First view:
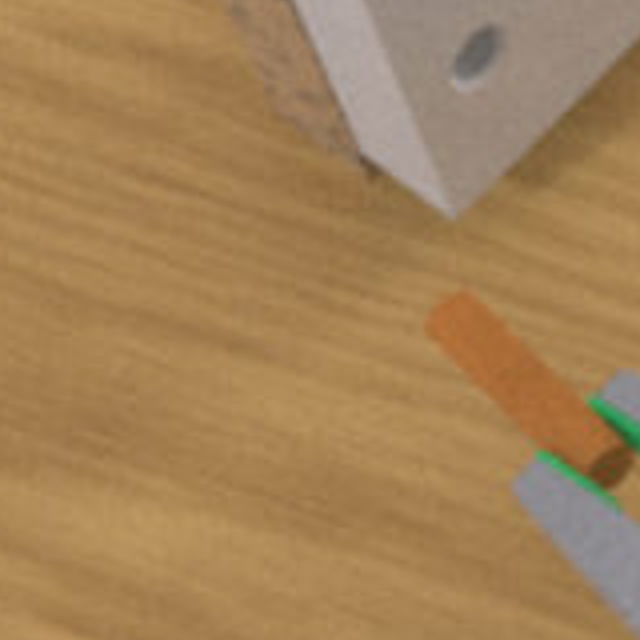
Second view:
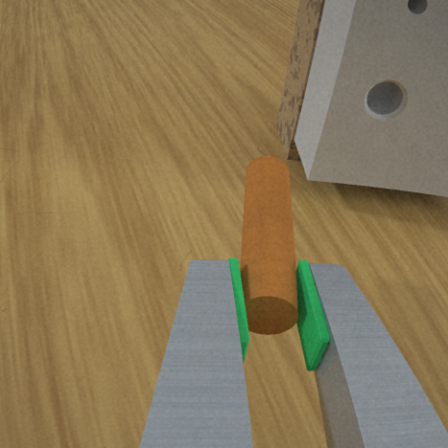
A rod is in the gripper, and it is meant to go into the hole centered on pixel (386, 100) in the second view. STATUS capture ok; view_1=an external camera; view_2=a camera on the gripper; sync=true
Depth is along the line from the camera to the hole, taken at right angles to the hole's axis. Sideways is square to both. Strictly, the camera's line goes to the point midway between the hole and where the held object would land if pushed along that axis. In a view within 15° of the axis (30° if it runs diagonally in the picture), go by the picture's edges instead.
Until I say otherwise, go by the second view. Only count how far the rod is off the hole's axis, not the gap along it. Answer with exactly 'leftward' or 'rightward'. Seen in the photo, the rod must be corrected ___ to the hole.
rightward
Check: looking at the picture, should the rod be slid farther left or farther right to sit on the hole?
Farther right
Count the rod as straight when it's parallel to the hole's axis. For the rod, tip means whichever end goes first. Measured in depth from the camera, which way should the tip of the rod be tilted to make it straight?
Toward the camera
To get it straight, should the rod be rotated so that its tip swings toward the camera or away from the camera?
Toward the camera
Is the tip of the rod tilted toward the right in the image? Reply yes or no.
yes
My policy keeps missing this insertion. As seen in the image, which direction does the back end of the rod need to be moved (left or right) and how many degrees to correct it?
Right, 4 degrees
